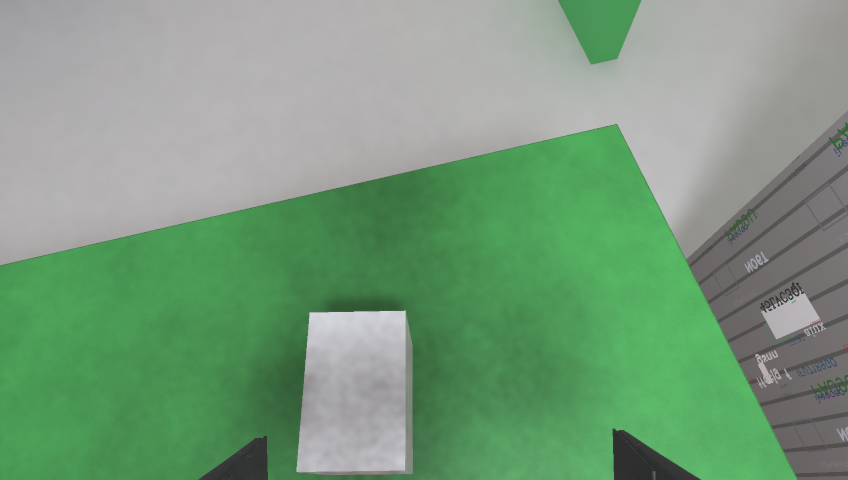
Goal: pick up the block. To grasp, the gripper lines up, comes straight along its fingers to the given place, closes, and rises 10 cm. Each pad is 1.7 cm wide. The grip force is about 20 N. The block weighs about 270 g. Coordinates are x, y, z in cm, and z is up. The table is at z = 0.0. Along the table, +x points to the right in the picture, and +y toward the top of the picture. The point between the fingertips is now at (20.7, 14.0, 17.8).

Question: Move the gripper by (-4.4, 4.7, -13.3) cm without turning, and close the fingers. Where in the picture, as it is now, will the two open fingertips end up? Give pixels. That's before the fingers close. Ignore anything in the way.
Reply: (271, 381) and (449, 377)

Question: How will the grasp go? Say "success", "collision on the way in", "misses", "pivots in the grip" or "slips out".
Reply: success

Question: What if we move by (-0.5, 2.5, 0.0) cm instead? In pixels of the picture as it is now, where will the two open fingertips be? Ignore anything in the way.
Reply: (261, 376) and (583, 368)

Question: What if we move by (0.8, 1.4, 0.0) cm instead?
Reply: (299, 413) and (631, 406)

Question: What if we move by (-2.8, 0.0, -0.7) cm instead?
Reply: (183, 466) and (512, 459)

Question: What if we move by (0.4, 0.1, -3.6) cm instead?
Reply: (309, 465) and (592, 459)

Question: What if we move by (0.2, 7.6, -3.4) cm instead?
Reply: (321, 265) and (565, 258)

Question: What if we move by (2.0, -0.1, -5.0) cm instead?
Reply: (360, 473) and (627, 468)

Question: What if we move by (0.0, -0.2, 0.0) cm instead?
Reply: (267, 471) and (614, 464)

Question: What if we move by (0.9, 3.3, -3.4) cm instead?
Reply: (330, 371) and (597, 365)
